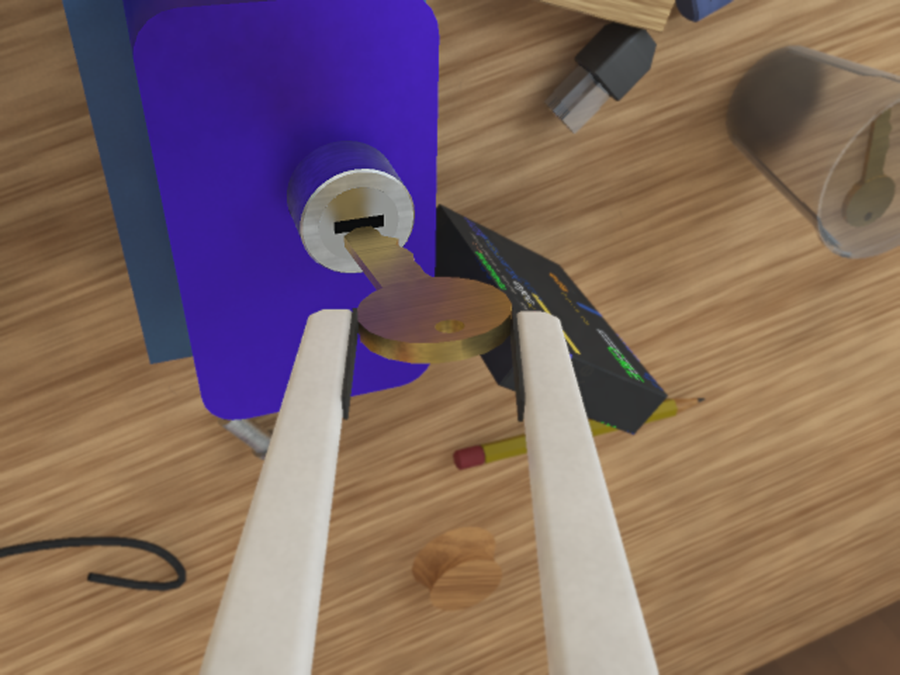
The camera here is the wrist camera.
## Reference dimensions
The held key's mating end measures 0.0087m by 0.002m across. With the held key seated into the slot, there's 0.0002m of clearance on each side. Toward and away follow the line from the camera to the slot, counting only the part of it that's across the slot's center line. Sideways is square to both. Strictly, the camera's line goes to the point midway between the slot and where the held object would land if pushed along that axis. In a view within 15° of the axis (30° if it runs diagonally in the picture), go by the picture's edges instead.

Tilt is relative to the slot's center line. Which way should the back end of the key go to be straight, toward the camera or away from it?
Away from the camera, by 10°.
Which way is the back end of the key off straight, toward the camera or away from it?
Toward the camera, by 10°.
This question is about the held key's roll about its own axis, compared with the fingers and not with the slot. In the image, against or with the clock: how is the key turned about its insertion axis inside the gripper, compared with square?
against the clock
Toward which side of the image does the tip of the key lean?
Left
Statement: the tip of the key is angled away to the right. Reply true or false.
false
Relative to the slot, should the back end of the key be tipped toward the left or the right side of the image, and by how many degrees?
Toward the left side, 5 degrees
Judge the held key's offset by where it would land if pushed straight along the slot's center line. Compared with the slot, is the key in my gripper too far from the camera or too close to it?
It's too far from the camera.
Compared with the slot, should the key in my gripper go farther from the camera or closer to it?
It should go closer to the camera.
